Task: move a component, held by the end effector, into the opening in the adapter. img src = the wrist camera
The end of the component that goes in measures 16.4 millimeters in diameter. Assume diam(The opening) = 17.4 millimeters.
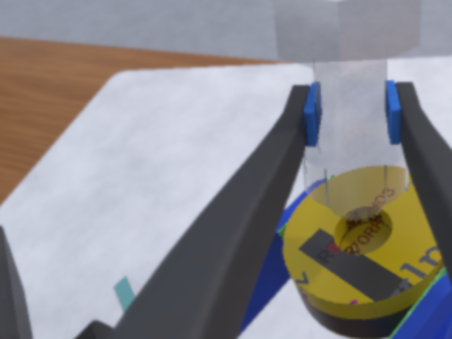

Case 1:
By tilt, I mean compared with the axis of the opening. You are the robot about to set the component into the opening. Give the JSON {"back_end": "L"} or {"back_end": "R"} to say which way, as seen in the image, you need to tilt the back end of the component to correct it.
{"back_end": "L"}
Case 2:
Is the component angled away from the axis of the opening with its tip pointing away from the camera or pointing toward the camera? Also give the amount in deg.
6.8° toward
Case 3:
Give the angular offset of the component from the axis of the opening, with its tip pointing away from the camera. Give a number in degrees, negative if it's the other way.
-6.8
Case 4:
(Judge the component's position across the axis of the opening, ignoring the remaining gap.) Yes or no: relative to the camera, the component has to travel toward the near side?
No
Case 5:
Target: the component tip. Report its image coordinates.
[356, 201]
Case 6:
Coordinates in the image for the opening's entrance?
[363, 229]
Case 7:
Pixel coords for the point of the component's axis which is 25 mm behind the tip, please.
[353, 118]
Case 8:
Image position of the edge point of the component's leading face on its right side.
[384, 197]
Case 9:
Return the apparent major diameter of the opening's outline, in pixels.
60
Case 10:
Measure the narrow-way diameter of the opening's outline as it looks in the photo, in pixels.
46
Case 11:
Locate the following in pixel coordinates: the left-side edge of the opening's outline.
[334, 239]
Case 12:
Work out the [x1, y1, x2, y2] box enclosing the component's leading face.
[328, 184, 385, 219]
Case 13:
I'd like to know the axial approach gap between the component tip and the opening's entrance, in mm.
12.9
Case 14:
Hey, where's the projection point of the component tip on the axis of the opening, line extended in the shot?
[353, 197]
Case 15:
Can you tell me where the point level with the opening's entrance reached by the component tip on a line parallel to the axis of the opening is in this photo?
[366, 233]
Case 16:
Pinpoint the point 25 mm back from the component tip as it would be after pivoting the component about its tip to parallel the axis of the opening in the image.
[334, 128]
